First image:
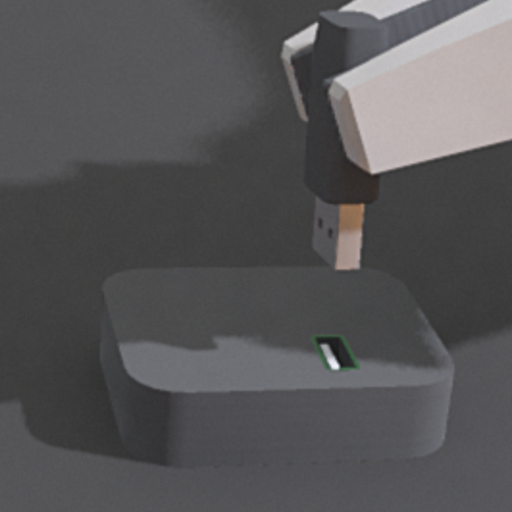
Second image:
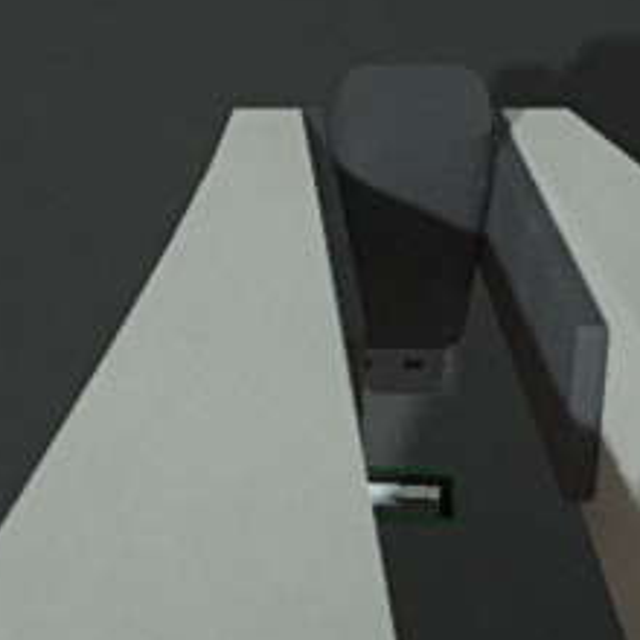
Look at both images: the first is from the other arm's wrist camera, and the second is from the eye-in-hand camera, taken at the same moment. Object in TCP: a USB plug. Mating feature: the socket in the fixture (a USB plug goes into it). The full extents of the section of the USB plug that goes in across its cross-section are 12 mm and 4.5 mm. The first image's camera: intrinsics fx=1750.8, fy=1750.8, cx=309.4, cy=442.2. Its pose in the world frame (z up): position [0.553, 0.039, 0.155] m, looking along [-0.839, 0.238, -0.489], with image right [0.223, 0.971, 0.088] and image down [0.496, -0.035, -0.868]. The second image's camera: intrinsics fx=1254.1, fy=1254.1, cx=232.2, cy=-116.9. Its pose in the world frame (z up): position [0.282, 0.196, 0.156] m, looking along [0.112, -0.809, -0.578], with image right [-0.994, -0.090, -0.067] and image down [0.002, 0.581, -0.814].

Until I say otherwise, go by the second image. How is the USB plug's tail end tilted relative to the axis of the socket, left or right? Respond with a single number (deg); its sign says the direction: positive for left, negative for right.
-4
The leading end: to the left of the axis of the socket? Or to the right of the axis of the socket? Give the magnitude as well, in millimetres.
left, 2 mm
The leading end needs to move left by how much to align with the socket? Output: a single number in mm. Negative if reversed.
-2
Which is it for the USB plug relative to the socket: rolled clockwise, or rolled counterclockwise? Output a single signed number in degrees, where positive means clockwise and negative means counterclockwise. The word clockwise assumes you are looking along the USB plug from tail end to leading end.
-6
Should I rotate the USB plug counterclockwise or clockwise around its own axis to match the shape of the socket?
clockwise
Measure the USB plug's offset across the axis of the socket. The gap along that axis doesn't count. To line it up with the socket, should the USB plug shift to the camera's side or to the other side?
the camera's side
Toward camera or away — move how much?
2 mm toward the camera.
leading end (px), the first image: (335, 258)
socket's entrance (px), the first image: (335, 352)
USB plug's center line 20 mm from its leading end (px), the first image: (343, 147)
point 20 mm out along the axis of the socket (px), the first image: (345, 250)
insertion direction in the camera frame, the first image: [-0.09, 0.87, 0.49]
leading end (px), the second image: (381, 377)
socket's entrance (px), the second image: (397, 494)
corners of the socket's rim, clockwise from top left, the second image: (343, 470), (451, 476), (454, 519), (342, 513)
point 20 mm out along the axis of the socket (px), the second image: (399, 393)
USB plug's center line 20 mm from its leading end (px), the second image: (396, 257)
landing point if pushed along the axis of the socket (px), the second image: (381, 474)
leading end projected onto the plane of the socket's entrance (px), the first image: (324, 357)
